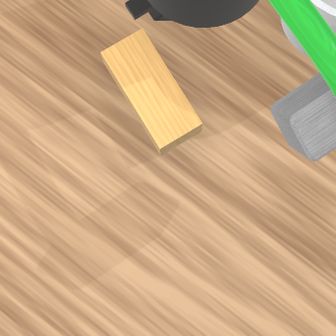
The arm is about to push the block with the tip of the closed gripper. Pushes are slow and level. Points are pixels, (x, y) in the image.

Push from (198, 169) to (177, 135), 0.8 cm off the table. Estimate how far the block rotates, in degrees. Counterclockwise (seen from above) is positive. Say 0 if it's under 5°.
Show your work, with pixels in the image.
In the image, it goes mostly up.
The center of mass is at (151, 92).
The push's line passes through the center of mass.
Pushing up, through the center of mass, slides it with almost no turn.
Answer: 0
